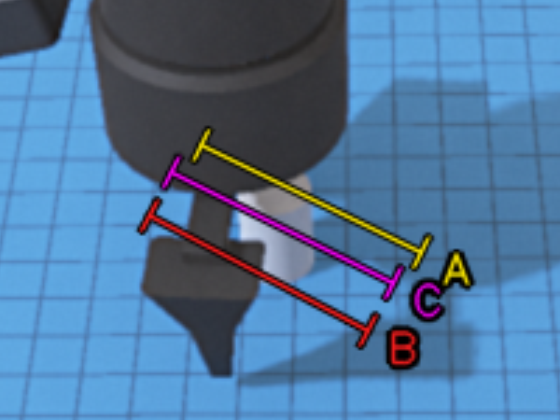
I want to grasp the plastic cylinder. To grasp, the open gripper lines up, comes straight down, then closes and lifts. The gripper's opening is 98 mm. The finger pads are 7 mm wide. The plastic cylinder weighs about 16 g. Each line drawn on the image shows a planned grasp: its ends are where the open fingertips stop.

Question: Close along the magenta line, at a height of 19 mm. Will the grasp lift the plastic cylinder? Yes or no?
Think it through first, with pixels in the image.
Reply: Open fingertips: [171, 172] and [393, 283]
Way in: clear.
The fingers overlap it by 16 mm from their tips.
Width at the pads: 25 mm
Once gripped, the pads press on it head-on.
Weight: about 16 g
Center of mass: [276, 225], 1 mm horizontally from the middle of where it's gripped
The pads can hold that.
Answer: Yes
